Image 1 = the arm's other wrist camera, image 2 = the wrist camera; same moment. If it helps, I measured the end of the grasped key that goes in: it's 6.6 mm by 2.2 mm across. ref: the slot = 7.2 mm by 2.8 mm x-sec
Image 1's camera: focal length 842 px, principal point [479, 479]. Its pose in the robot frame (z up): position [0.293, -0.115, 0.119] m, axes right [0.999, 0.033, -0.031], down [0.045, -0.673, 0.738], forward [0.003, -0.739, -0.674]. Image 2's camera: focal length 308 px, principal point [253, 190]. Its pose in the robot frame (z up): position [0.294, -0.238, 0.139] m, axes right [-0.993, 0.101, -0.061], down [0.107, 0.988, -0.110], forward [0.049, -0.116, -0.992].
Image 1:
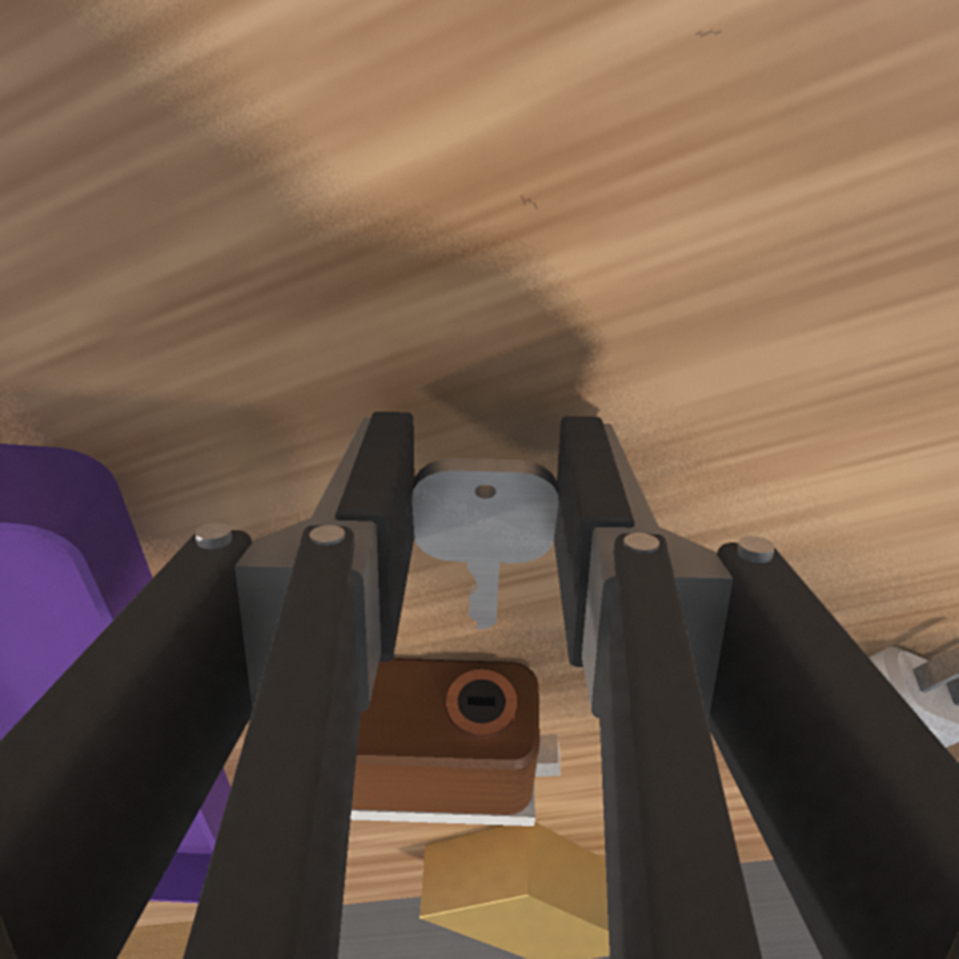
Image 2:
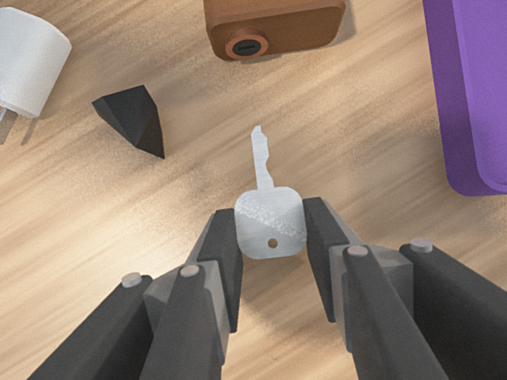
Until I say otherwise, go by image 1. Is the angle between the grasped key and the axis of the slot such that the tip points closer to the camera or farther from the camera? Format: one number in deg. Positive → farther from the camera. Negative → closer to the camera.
0

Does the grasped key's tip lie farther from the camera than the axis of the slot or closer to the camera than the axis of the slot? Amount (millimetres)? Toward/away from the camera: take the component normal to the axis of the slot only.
0.5 mm farther

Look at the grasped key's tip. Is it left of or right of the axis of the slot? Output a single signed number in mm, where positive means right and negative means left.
-0.5
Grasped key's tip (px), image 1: [481, 625]
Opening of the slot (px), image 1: [481, 701]
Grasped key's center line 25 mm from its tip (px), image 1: [483, 559]
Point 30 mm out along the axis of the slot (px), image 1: [483, 639]
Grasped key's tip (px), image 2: [258, 126]
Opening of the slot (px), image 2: [246, 48]
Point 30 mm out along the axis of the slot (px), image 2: [255, 115]
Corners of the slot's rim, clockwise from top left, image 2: [238, 47], [254, 44], [255, 48], [238, 51]
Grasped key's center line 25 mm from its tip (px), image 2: [265, 185]
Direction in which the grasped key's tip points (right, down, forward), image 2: [-0.12, -0.99, 0.12]
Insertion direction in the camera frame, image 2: [-0.12, -0.99, 0.12]
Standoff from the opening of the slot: 35.0 mm
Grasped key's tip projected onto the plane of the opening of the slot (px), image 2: [248, 48]
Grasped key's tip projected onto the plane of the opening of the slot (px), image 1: [479, 699]
